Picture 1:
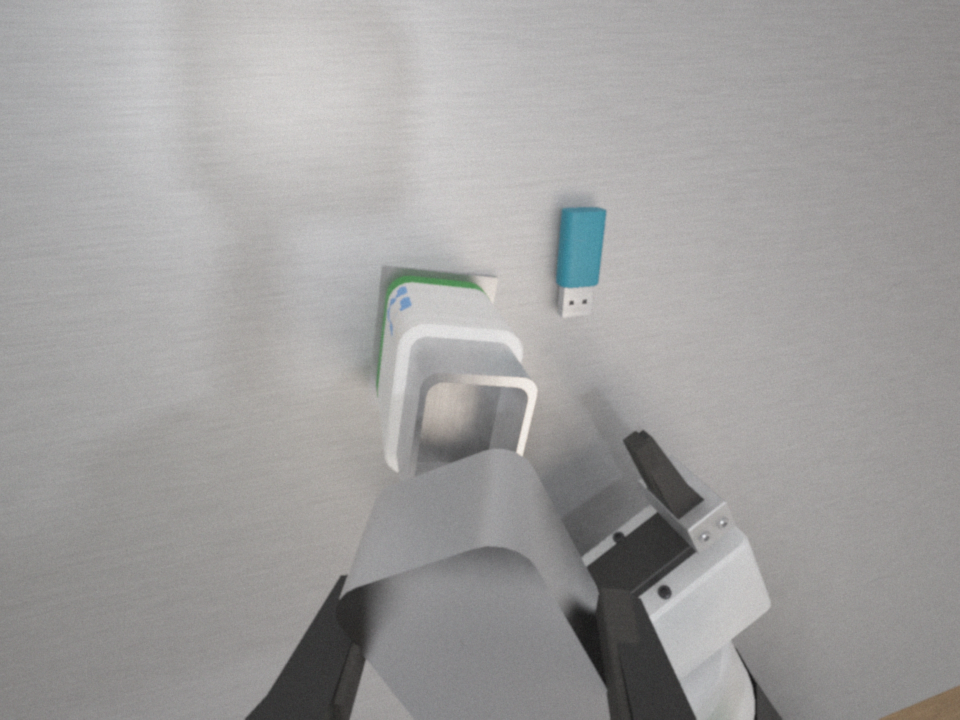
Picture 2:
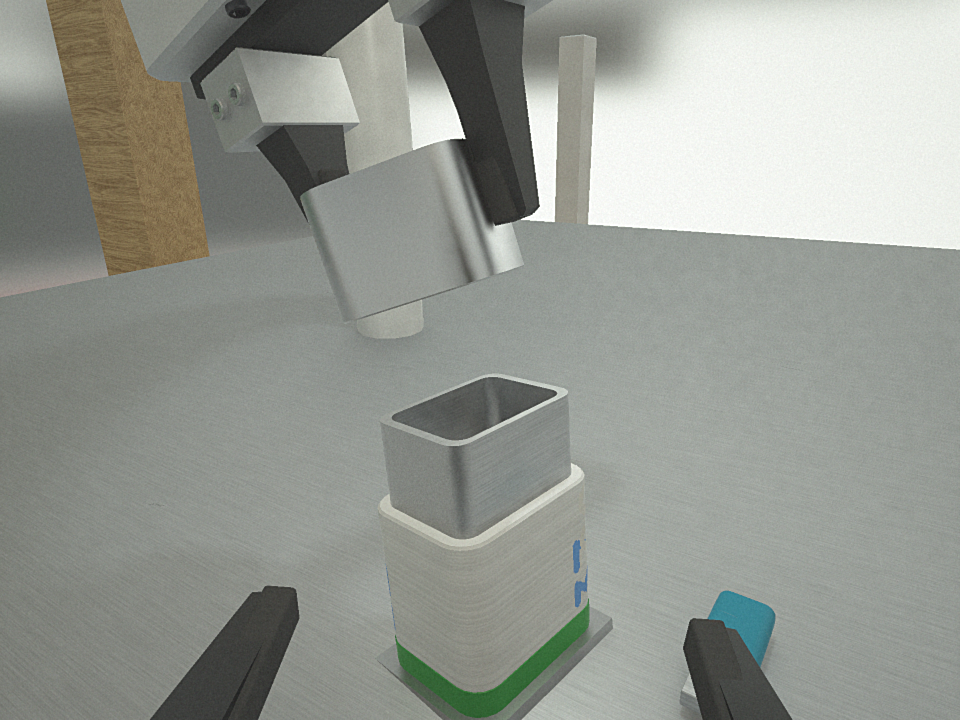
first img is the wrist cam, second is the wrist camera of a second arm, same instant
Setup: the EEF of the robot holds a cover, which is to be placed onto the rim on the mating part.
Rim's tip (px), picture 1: (468, 449)
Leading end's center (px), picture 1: (488, 553)
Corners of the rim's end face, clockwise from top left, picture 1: (422, 371), (540, 379), (508, 515), (401, 516)
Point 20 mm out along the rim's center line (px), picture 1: (487, 500)
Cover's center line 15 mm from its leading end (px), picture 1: (484, 613)
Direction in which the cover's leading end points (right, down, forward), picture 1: [0.06, -0.42, 0.90]
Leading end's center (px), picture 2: (443, 292)
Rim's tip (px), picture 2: (476, 404)
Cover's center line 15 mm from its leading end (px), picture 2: (422, 226)
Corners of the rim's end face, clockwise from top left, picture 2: (372, 419), (491, 371), (575, 390), (455, 449)
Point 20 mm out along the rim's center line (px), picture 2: (469, 324)
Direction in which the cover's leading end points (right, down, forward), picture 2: [0.30, 0.95, 0.13]
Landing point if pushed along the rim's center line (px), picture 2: (454, 412)
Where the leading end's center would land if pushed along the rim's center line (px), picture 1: (462, 471)

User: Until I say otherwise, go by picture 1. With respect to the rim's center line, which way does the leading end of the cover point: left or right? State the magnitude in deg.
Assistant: 15.5° right

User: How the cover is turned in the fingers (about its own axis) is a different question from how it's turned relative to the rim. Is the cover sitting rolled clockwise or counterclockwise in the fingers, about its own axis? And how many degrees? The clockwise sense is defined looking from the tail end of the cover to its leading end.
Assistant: 28.1° counterclockwise

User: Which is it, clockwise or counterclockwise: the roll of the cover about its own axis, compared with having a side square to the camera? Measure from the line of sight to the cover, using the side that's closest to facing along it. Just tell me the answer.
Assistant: Counterclockwise

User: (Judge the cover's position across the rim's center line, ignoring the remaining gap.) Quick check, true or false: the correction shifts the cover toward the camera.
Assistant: True

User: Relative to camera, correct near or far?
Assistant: Near

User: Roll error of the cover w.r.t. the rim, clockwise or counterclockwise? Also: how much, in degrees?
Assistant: 36.0° counterclockwise

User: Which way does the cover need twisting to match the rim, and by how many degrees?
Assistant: Clockwise, 36.0°

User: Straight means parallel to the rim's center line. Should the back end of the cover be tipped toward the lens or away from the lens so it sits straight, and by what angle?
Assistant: Away from the lens, 4.2°

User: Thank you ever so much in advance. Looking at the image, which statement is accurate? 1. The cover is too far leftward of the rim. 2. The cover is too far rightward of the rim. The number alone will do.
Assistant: 1

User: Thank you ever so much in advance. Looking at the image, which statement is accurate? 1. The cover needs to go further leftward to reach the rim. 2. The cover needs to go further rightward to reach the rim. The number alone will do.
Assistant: 2
